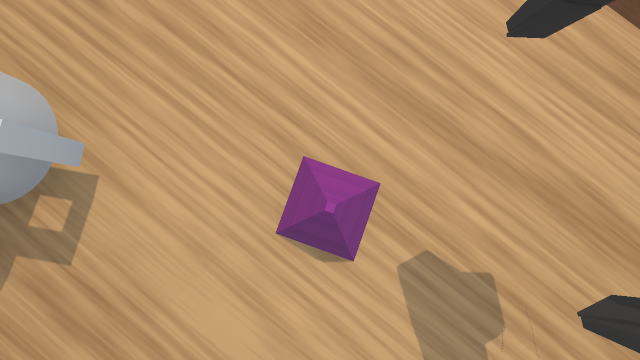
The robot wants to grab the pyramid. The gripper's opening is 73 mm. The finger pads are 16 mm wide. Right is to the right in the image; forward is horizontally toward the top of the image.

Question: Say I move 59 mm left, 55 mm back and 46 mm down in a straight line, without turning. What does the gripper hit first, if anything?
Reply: Nothing
